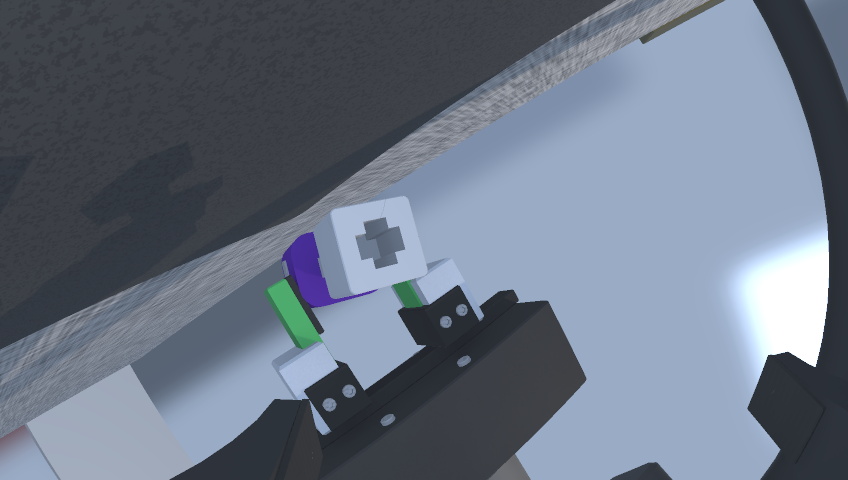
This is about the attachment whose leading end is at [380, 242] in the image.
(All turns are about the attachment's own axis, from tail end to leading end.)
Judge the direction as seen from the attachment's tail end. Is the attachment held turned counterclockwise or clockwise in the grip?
counterclockwise
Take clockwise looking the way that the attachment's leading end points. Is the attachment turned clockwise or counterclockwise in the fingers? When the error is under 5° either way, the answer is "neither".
counterclockwise
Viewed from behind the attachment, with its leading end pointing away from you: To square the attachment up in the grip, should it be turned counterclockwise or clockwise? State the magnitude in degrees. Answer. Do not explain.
clockwise, 16°
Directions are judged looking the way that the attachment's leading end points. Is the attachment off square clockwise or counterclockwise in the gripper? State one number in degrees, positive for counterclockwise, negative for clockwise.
16
